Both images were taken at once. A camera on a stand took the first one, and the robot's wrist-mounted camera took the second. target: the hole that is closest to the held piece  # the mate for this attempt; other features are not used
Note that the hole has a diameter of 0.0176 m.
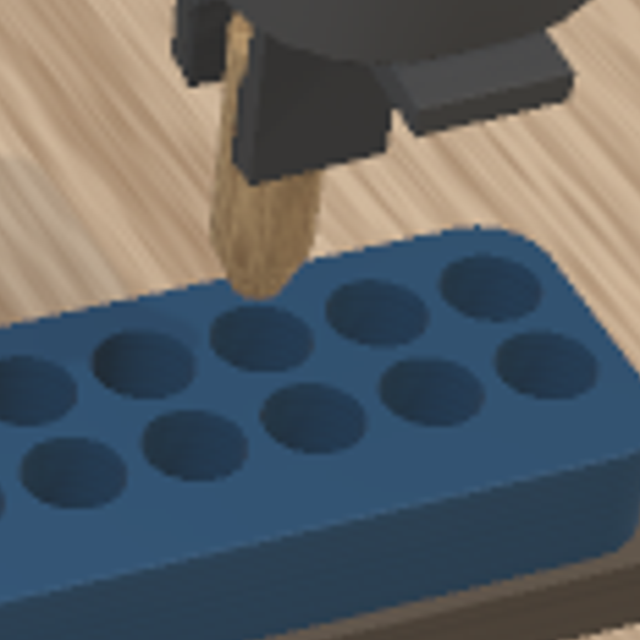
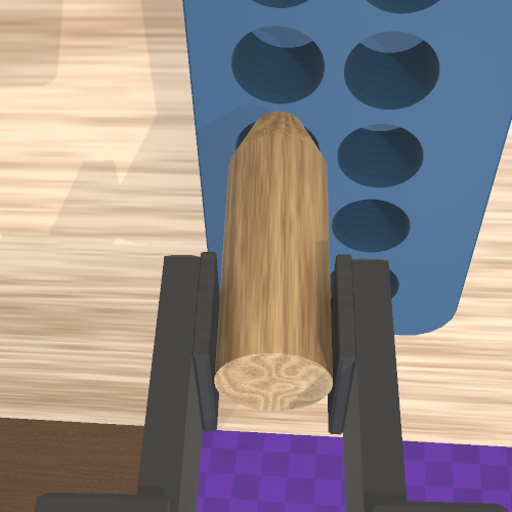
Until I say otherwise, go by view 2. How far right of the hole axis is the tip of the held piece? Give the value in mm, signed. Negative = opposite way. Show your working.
Tip at x=278, y=129, hole at x=277, y=66
Gap along the axis ≈ 14.2 mm
Pushed straight in, it lands at x=285, y=80
Its miss has a component of 9.1 px right
Scale that way ≈ 5.31 px/mm
Offset = 9.1 / 5.31 = 1.7 mm
Answer: 1.7

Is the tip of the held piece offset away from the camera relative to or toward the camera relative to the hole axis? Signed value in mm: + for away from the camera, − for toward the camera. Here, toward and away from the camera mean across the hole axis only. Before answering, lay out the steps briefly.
View 2: tip at x=278, y=129, hole at x=277, y=66
View 1: tip at x=256, y=280, hole at x=261, y=338
Let g be the gap along the axis, d the offset away from view 2's camera, and s the offset to the right in view 2
s ≈ 1.7 mm
In view 2 it looks 10.8 mm out along the axis: 0.6 g + 0.8 d - 0.01 s = 10.8
In view 1 it looks 9.3 mm out along the axis: 0.77 g - 0.24 d - 0.59 s = 9.3
Solving: g = 14.3 mm, d = 2.8 mm
Answer: 2.8

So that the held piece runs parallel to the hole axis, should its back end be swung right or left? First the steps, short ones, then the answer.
Tip at x=278, y=129
50 mm back along its center line: x=273, y=373
If it were straight, that would be at x=247, y=363
The difference has a component of 27.7 px right
At about 6.95 px/mm, that's 27.7 / 6.95 = 4.0 mm
Its back end leans asin(4.0 / 50) = 5° that way, so its tip points left
Answer: left

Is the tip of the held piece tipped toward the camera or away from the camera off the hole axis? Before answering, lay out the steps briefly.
Tip at x=278, y=129
50 mm back along its center line: x=273, y=373
If it were straight, that would be at x=247, y=363
The difference has a component of 8.2 px away from the camera
At about 3.75 px/mm, that's 8.2 / 3.75 = 2.2 mm
Its back end leans asin(2.2 / 50) = 3° that way, so its tip points toward the camera
Answer: toward

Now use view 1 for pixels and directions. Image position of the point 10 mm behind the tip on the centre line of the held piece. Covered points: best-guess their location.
x=262, y=235

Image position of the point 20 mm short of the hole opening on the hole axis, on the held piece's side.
x=273, y=243

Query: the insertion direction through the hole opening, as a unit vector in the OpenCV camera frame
[-0.03, 0.65, 0.76]

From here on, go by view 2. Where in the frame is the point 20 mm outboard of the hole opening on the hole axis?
x=267, y=138

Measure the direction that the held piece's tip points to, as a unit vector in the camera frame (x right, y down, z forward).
[0.03, -0.82, 0.57]

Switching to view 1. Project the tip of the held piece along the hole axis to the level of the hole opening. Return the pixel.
x=248, y=347
